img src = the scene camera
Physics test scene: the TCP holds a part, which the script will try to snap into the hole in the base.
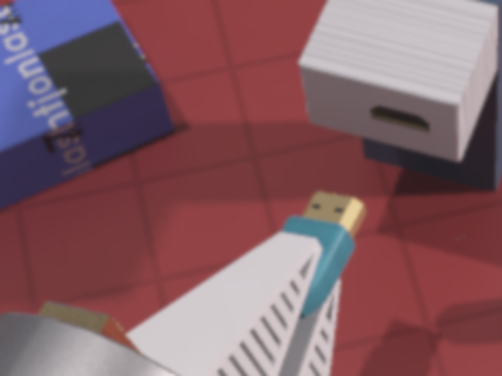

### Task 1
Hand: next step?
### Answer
Tilt the part's tail end 4.1 degrees right and 2.2 degrees towards the camera, pivoting on its leading end. Turn it 15.7 degrees clockwise, as seen from its tail end. Shift the part 5.6 mm right and 3.8 mm towards the camera. Then push it straight in.
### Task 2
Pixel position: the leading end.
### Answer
[338, 200]
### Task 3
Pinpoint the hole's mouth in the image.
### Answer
[399, 117]
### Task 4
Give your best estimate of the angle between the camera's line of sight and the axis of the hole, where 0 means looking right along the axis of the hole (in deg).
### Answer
54.1 degrees
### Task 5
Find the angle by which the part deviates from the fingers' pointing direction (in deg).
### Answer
0.0 degrees
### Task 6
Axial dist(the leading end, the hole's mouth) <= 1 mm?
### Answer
No
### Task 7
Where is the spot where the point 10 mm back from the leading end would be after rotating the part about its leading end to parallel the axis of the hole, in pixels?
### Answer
[323, 234]
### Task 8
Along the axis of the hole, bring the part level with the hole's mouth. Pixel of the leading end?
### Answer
[374, 116]
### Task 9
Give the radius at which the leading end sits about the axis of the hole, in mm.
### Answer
6.8 mm
